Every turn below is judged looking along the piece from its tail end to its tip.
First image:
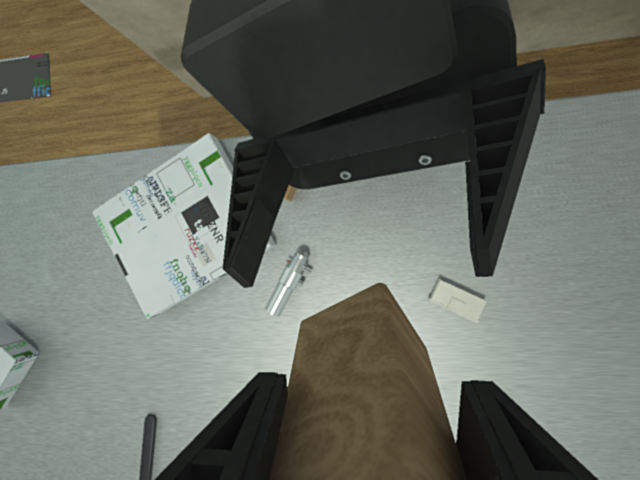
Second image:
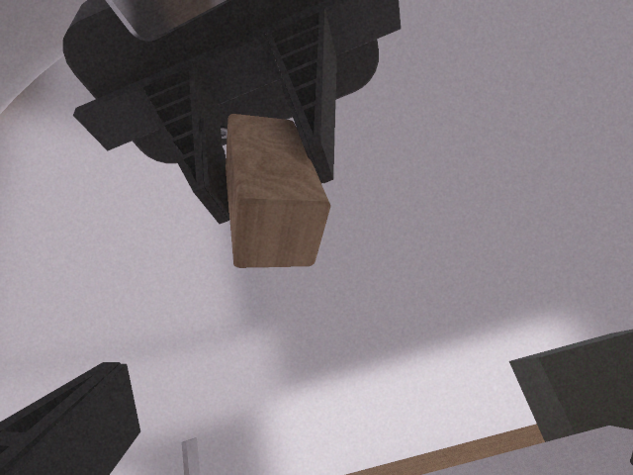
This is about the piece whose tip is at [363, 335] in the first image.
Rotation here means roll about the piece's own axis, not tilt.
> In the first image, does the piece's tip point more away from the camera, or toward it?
Away
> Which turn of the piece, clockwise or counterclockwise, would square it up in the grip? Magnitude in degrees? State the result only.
Clockwise, 30 degrees
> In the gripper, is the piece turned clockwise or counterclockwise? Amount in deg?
Counterclockwise, 30 degrees
